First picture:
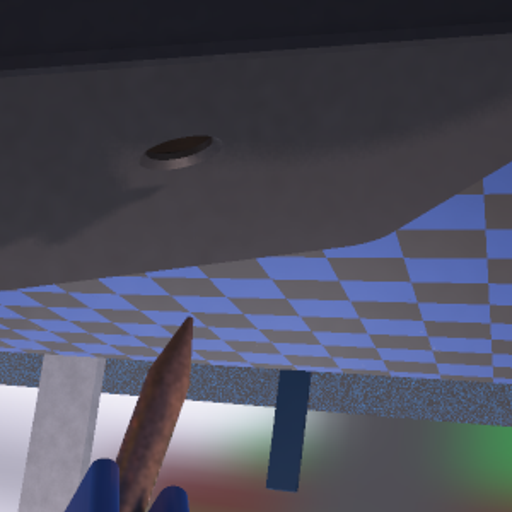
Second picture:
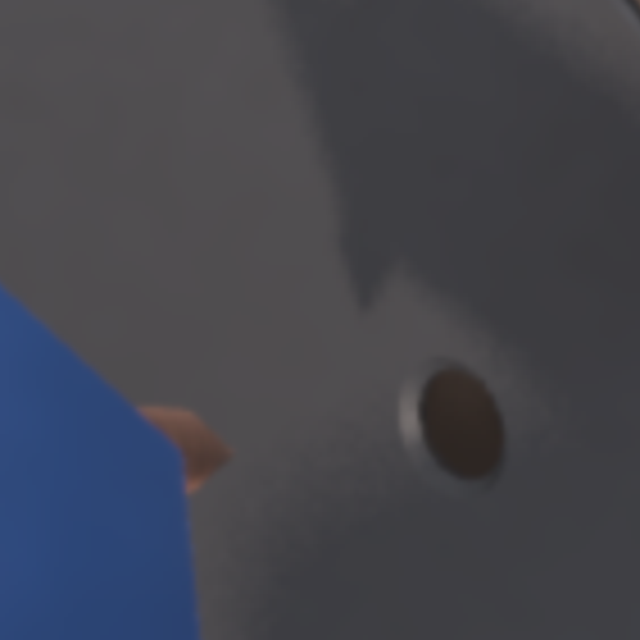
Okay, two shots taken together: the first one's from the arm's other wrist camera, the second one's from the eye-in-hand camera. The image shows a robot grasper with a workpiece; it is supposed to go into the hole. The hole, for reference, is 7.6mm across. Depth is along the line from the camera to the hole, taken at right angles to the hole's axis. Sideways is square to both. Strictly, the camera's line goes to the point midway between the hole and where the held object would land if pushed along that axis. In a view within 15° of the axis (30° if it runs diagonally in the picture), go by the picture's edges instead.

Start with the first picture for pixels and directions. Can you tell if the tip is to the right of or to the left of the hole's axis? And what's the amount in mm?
2.3 mm left
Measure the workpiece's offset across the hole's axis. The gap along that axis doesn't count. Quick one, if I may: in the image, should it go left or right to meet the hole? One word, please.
right
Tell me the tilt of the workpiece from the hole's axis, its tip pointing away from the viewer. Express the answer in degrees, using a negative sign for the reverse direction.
13
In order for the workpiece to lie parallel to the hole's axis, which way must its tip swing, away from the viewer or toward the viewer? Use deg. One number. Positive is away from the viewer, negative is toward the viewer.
-13
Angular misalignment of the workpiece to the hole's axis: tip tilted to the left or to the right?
right
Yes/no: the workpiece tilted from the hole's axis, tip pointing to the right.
yes
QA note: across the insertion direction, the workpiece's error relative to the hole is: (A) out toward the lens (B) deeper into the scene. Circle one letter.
B
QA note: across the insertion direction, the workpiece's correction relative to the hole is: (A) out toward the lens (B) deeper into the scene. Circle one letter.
A
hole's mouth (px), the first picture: (180, 153)
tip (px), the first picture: (190, 317)
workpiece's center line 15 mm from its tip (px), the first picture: (145, 442)
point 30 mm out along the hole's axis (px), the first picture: (230, 420)
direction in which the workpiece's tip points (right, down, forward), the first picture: [0.34, -0.91, 0.22]
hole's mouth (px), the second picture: (451, 428)
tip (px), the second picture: (228, 453)
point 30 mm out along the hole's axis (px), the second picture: (81, 570)
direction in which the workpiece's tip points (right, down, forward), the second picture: [0.51, 0.19, 0.84]
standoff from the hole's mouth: 17.9 mm
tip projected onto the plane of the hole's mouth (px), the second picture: (435, 377)
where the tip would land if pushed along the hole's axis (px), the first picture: (161, 165)
